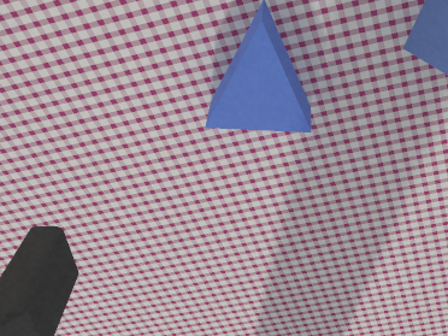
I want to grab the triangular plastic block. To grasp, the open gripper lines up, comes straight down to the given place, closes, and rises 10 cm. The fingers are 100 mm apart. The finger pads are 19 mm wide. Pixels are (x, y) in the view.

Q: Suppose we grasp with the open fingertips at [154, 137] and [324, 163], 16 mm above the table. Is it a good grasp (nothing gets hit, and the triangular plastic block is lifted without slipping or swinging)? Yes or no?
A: No
